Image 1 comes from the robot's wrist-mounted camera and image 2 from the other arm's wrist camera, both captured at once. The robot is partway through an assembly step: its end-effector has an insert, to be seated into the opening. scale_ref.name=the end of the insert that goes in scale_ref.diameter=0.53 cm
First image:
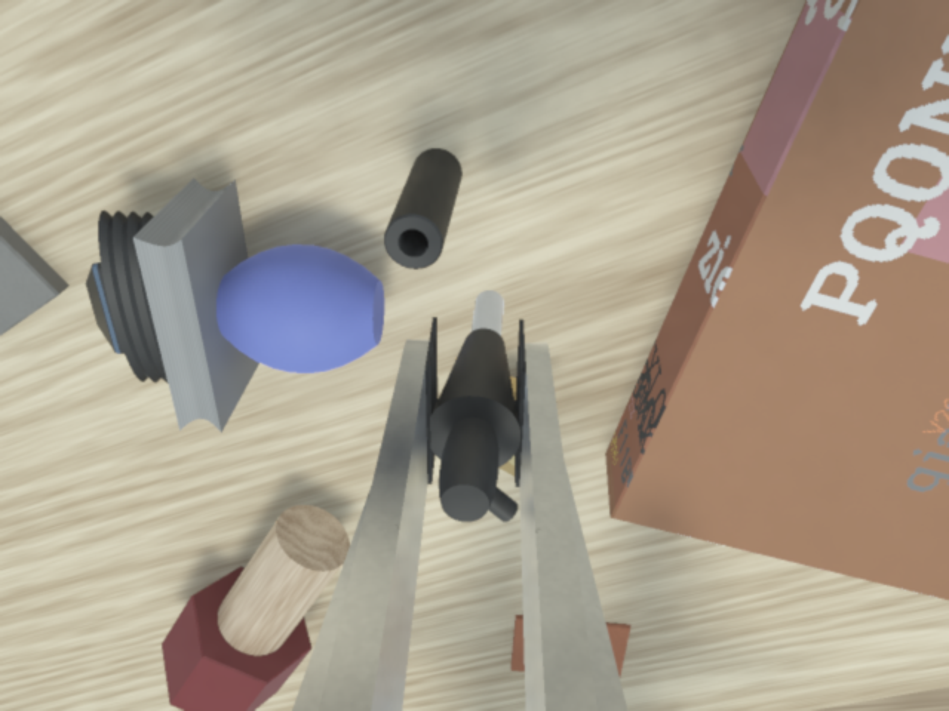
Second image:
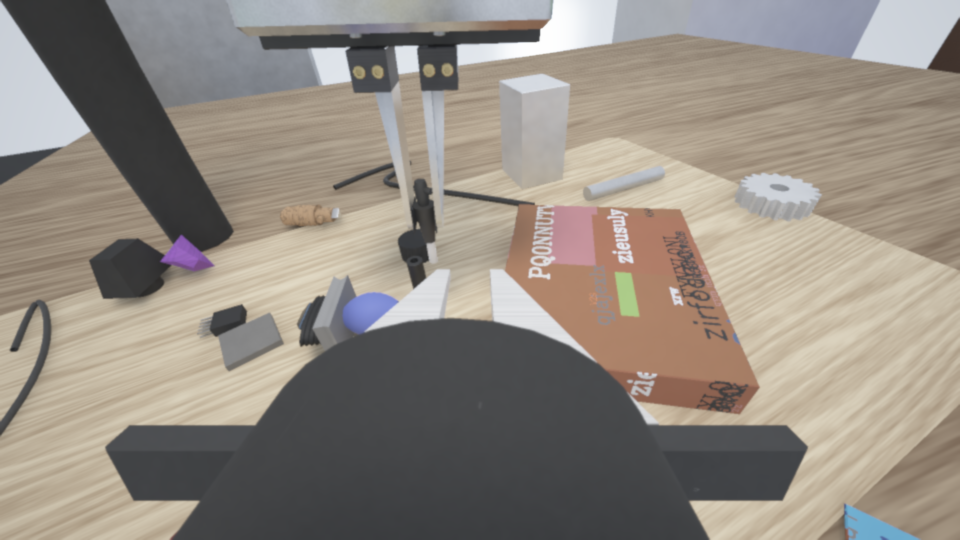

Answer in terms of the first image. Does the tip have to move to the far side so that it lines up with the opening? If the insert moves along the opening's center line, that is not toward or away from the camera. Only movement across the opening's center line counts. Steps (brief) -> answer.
The first image: tip at (489, 302), opening at (413, 243)
The second image: tip at (433, 261), opening at (414, 260)
Let g be the gap along the axis, d the offset away from the first image's camera, and s the offset to the right in the first image
s ≈ 16.3 mm
In the first image it looks 5.5 mm out along the axis: 0.45 g + 0.89 d - 0.1 s = 5.5
In the second image it looks -3.4 mm out along the axis: 0.81 g - 0.53 d - 0.25 s = -3.4
Solving: g = 4.6 mm, d = 5.7 mm
Answer: No
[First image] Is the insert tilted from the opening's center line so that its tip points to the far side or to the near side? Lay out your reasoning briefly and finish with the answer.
If it were straight, the insert would be seen about 29° from end-on
It's seen about 27° from end-on
Its back end leans 29 - 27 = 2° to the near side, so its tip points to the far side
Answer: Far side
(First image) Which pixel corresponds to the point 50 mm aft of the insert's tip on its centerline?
(468, 472)
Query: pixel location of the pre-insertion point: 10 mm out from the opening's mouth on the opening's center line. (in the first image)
(404, 267)
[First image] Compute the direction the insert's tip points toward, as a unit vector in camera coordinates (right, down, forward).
[0.06, -0.52, 0.85]
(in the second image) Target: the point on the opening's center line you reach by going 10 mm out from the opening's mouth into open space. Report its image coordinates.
(411, 248)
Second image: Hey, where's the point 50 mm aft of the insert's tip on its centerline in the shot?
(421, 190)
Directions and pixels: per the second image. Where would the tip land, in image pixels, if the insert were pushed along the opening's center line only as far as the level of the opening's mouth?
(434, 266)
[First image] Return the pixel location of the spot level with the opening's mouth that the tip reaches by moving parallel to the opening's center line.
(491, 290)
